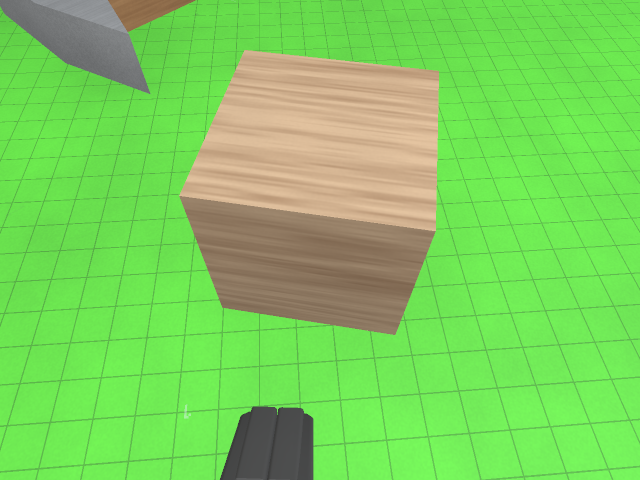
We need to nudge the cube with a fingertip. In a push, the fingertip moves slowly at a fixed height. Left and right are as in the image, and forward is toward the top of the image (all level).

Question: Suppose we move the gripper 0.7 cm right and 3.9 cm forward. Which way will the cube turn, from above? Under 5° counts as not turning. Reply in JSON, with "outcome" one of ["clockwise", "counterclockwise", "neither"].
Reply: {"outcome": "neither"}

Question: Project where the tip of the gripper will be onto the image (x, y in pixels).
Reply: [308, 280]

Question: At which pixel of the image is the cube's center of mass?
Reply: [322, 197]

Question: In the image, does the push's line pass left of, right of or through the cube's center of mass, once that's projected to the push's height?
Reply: Through it
